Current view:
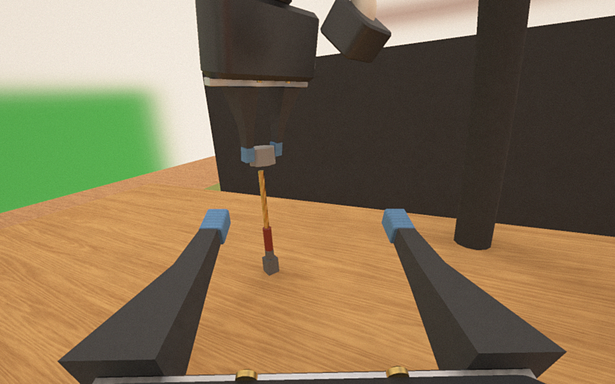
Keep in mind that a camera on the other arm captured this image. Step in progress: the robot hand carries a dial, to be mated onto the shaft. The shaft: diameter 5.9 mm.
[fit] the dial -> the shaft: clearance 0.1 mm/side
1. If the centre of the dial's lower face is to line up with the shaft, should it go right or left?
left

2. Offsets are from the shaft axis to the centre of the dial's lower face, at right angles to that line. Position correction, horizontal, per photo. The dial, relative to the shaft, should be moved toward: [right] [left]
Left

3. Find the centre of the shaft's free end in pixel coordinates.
[260, 170]

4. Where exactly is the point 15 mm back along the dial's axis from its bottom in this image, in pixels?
[261, 149]

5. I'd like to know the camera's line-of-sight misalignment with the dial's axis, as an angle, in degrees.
78°

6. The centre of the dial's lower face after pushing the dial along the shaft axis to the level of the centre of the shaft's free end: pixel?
[263, 170]

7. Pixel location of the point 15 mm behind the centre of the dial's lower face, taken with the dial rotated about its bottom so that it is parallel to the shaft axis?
[261, 149]
